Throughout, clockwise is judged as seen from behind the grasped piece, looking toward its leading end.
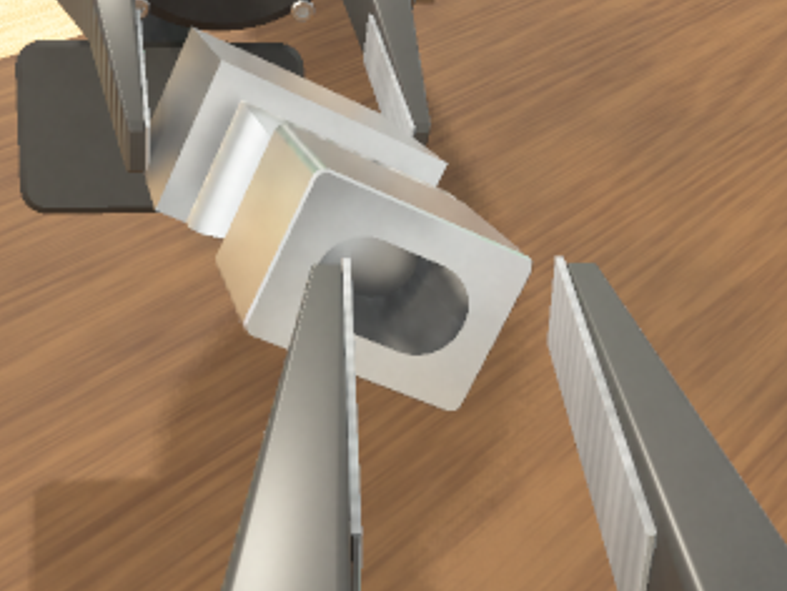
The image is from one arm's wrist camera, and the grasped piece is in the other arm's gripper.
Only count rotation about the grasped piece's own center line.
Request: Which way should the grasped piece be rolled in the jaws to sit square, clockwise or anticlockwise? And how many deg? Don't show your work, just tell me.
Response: clockwise, 24°
